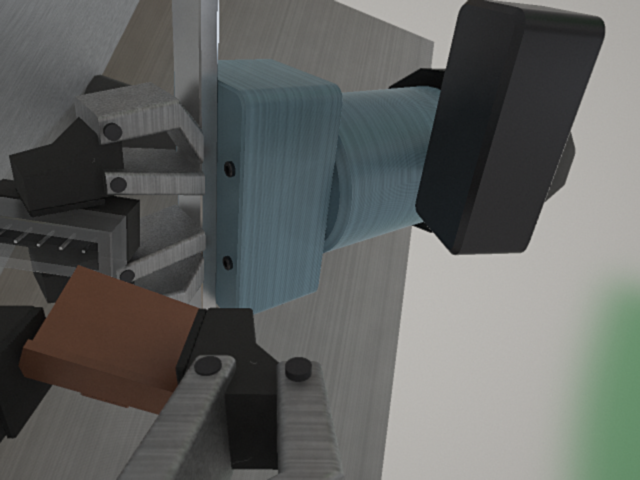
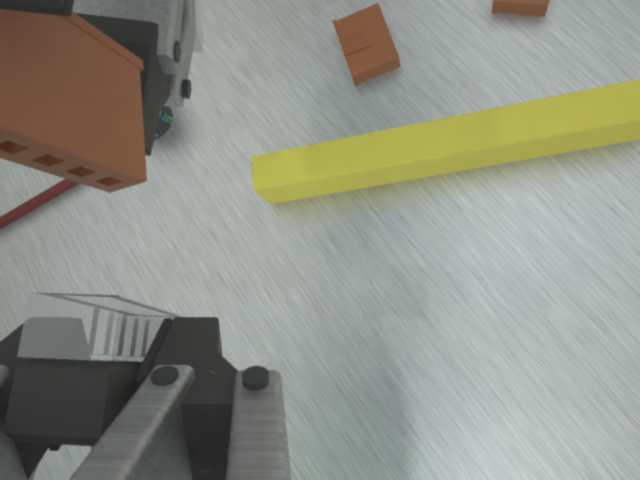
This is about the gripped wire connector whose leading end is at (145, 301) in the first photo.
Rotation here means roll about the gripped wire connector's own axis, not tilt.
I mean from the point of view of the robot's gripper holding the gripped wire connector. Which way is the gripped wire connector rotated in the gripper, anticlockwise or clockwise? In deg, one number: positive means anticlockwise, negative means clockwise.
-27

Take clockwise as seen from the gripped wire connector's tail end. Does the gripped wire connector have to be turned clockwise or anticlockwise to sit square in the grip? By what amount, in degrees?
Anticlockwise, 27°

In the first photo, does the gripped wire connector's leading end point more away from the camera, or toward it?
Away

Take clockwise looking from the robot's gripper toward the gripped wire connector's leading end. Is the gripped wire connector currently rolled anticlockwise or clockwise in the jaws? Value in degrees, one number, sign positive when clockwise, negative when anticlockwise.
+27

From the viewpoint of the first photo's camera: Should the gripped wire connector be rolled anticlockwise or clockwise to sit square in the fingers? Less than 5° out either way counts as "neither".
Anticlockwise
